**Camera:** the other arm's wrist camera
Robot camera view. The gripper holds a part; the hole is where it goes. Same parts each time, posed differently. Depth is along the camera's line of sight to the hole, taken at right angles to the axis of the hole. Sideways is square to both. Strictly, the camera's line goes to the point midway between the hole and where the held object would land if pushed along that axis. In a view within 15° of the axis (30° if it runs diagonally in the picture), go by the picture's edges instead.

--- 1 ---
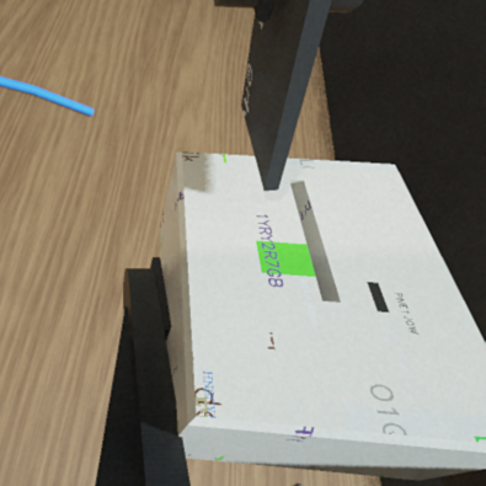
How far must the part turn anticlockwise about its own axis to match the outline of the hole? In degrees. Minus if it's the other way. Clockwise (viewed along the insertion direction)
-1.1
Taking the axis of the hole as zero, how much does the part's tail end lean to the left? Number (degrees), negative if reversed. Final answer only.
9.8
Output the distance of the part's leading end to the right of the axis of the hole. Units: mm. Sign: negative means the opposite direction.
-13.9
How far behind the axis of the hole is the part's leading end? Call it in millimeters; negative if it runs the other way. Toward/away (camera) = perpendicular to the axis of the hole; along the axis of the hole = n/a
11.7

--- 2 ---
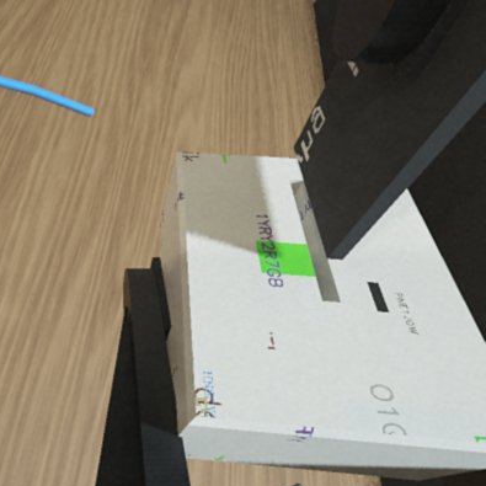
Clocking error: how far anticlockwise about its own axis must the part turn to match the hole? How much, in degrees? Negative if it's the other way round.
0.0
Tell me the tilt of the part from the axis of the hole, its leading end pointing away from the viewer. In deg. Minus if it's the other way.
0.0
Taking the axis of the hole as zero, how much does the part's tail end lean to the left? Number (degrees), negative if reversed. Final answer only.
0.0
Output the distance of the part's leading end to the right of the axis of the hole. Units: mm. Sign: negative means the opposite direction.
-2.6
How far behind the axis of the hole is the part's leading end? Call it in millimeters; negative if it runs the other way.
4.1

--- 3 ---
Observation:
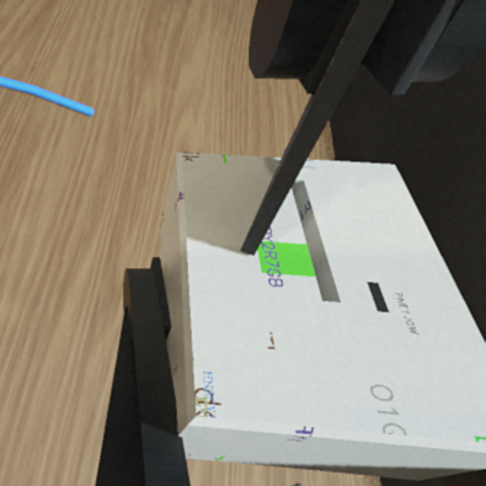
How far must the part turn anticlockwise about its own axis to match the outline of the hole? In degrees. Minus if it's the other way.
23.8
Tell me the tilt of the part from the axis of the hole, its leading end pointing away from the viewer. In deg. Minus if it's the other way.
0.6
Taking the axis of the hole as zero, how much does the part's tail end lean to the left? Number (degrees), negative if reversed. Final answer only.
0.7
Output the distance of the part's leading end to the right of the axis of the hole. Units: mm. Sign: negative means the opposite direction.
-7.9
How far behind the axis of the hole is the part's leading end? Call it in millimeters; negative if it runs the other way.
2.1

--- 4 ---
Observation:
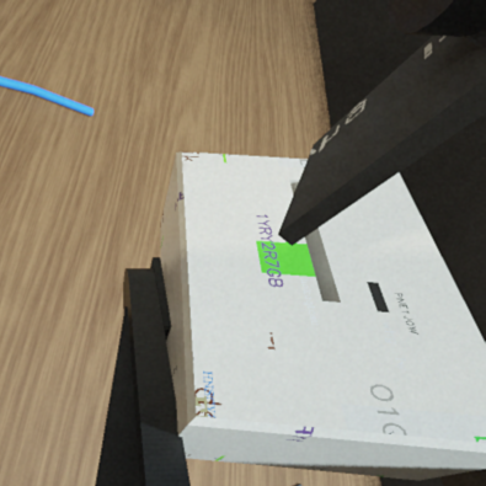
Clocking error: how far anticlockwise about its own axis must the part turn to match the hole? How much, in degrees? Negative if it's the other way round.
26.7
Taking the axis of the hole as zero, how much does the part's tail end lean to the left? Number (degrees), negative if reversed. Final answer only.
-19.3
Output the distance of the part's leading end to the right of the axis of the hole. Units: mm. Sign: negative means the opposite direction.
-4.3
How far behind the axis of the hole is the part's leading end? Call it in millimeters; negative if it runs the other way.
-4.8

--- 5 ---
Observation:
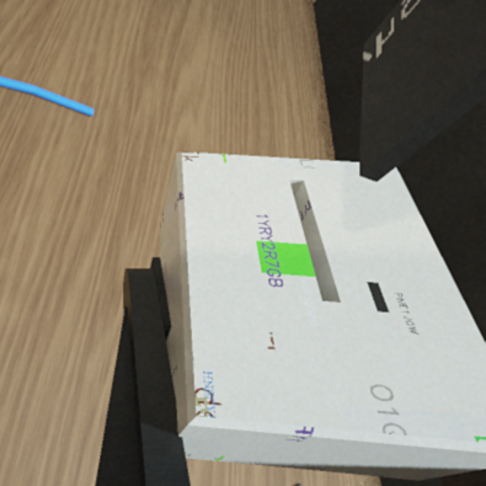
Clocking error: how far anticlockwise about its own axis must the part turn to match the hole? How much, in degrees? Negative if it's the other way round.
12.3
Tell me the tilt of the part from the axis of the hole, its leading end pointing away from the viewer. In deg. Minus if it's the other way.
2.7
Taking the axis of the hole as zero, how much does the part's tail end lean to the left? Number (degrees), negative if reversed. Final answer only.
-12.7
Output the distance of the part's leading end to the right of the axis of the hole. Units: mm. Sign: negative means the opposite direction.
-3.1
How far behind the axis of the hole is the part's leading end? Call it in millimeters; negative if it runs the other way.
4.2

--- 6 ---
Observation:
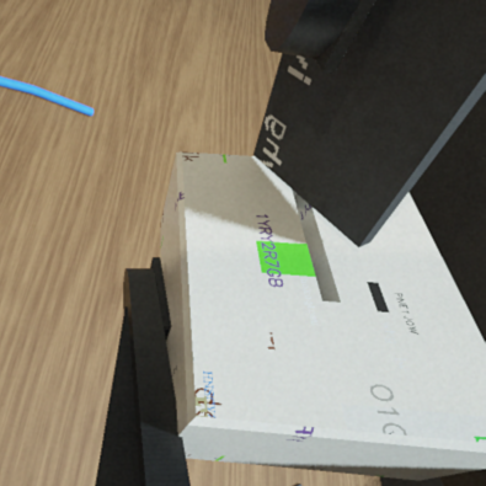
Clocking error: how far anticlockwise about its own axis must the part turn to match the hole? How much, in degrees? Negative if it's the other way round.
-28.7
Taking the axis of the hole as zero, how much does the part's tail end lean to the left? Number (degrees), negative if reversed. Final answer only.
5.4
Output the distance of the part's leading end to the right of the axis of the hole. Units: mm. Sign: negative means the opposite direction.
-4.0
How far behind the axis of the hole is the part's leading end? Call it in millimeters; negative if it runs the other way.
5.7

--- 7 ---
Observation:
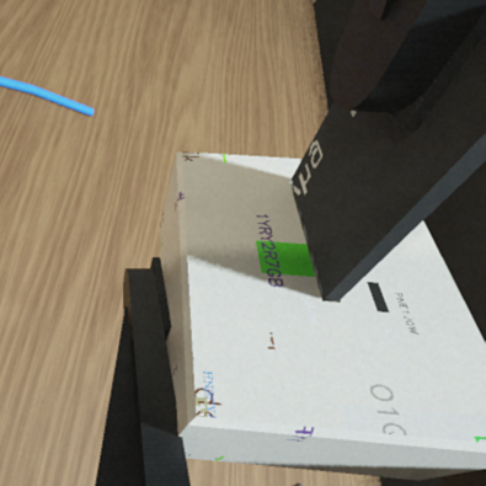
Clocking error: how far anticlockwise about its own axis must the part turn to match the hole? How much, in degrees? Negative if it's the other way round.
0.0
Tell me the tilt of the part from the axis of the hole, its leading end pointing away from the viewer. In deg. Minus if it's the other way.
0.0
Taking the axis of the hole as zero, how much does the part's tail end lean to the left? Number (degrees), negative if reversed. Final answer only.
0.0
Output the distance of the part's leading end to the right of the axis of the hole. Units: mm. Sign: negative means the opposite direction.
0.0
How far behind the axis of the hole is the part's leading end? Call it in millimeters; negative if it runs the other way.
0.0
